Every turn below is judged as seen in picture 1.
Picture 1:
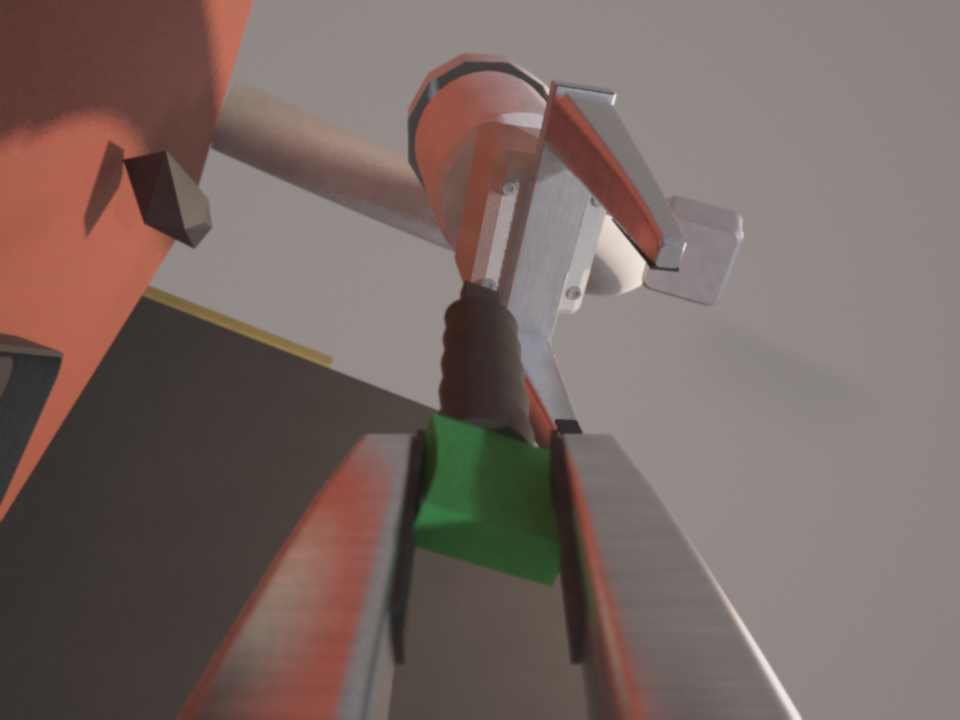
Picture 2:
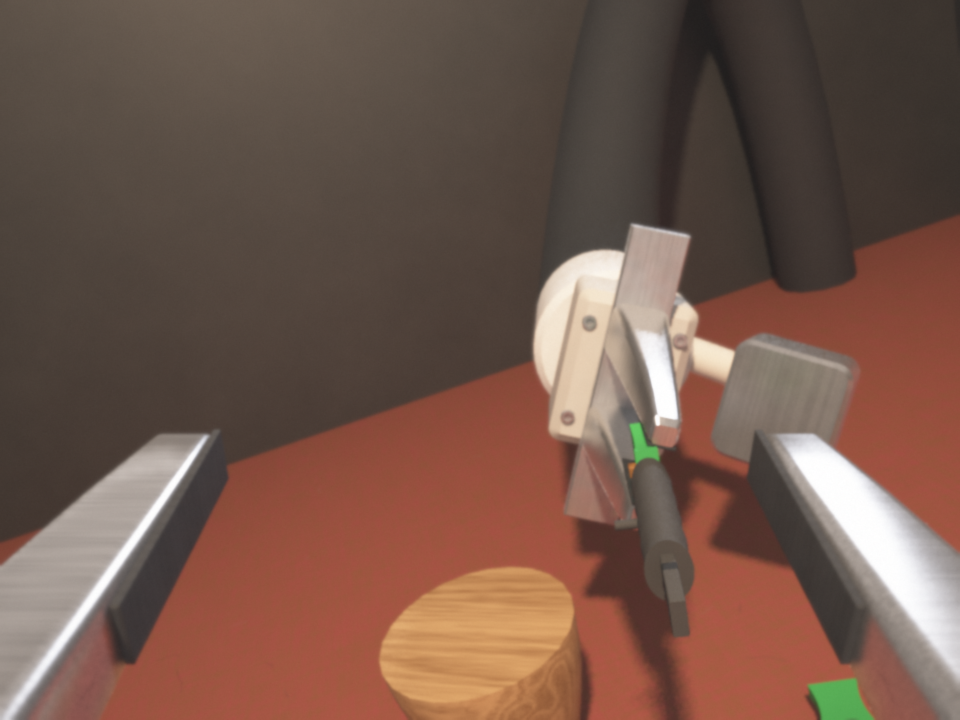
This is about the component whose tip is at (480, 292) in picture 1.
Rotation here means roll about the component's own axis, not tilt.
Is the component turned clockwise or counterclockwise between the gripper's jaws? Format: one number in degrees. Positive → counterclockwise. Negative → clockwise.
-21
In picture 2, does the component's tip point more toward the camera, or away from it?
toward
